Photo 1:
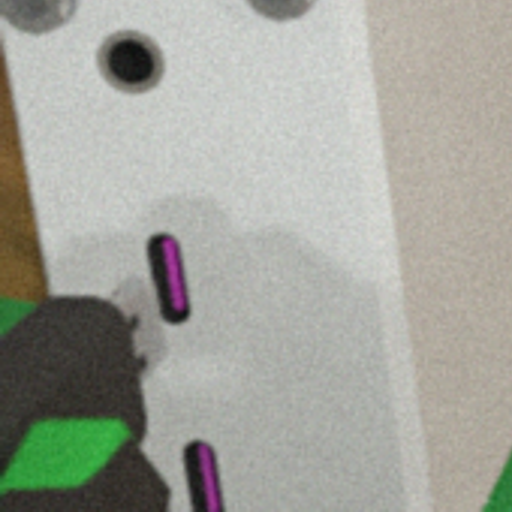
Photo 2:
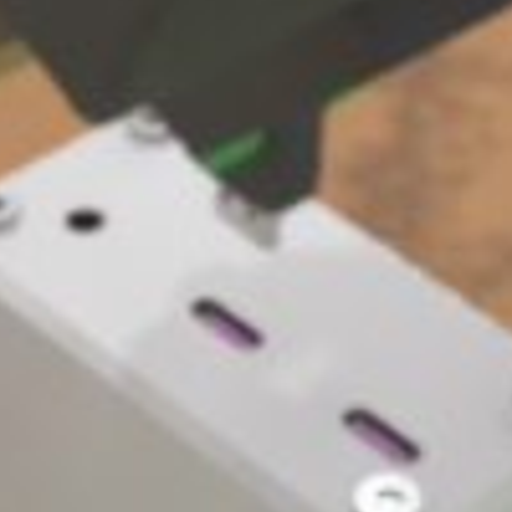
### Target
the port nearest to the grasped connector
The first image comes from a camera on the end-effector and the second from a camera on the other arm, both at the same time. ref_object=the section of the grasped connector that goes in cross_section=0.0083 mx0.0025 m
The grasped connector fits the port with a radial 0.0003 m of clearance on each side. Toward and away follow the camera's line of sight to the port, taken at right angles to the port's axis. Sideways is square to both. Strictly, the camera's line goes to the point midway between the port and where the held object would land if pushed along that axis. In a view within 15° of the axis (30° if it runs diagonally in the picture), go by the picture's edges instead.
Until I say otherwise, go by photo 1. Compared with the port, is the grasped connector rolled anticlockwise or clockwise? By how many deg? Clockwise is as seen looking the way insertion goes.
Clockwise, 1°

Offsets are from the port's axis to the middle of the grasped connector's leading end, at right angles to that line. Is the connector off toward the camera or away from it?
toward

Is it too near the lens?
Yes
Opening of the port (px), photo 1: [168, 279]
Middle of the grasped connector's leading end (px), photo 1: [147, 317]
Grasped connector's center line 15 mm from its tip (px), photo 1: [22, 444]
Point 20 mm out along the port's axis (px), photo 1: [9, 423]
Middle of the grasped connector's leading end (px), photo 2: [246, 228]
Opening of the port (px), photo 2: [226, 323]
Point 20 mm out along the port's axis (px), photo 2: [230, 152]
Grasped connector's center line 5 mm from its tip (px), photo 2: [249, 186]
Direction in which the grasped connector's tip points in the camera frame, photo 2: [-0.09, 0.84, 0.53]
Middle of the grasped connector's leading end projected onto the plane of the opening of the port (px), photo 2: [244, 299]
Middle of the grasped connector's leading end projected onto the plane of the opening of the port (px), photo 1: [205, 263]

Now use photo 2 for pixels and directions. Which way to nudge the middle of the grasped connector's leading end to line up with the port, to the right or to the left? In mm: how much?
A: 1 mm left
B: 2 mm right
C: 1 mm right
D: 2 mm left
D

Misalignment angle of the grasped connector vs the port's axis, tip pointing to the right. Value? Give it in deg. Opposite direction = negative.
-2
